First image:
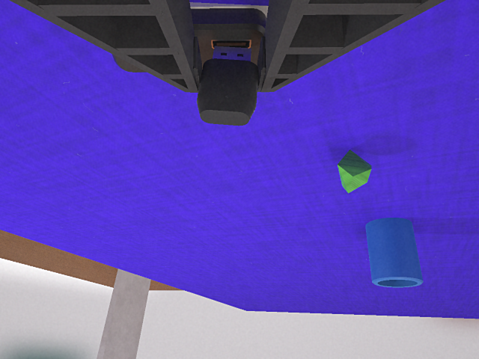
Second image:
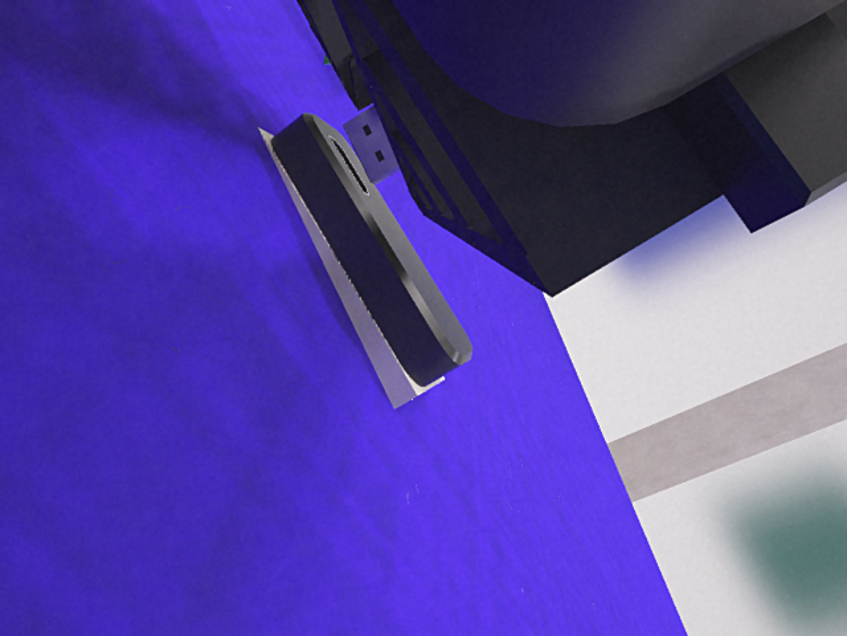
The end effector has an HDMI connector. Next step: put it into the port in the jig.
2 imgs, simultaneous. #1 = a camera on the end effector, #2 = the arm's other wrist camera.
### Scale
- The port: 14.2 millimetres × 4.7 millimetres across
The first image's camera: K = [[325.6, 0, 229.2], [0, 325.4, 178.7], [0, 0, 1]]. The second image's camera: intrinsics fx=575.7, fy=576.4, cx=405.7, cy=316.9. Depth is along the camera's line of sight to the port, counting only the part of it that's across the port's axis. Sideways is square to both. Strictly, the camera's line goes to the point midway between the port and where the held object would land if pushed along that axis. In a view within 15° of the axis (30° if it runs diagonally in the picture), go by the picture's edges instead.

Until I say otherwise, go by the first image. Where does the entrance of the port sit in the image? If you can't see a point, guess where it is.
x=231, y=45

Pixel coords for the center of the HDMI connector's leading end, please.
x=233, y=51

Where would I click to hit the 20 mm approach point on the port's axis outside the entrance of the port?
x=231, y=84

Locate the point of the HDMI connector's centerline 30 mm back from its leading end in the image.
x=225, y=113

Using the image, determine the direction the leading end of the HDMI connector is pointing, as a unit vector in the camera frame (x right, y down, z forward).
[0.09, -0.88, 0.46]

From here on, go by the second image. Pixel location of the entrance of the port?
x=350, y=166

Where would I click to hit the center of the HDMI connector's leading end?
x=359, y=156

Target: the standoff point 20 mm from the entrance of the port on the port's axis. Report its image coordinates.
x=427, y=108

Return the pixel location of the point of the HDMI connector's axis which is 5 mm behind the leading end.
x=379, y=144

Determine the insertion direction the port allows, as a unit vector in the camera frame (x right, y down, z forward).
[-0.81, 0.53, 0.25]

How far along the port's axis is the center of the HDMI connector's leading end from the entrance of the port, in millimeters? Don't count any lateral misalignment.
2.9 mm

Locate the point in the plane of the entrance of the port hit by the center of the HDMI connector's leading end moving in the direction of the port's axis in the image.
x=349, y=164

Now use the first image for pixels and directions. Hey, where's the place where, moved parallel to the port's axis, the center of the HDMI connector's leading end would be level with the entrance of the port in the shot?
x=233, y=46

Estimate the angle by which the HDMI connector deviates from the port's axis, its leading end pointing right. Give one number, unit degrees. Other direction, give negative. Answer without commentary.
6

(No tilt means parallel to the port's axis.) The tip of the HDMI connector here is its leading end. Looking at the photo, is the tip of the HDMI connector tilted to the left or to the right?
To the right.

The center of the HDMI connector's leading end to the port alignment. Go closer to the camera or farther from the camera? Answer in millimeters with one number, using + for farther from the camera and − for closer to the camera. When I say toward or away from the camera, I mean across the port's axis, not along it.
-0.3

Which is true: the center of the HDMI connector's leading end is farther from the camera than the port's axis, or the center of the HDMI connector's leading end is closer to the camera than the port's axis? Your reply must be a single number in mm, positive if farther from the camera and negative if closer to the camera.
0.3

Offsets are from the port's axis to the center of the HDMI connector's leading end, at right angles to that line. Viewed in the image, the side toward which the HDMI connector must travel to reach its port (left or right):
Left

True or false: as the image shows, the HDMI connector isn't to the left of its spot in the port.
True

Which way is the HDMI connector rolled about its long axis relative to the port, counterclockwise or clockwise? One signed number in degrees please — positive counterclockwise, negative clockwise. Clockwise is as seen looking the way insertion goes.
0
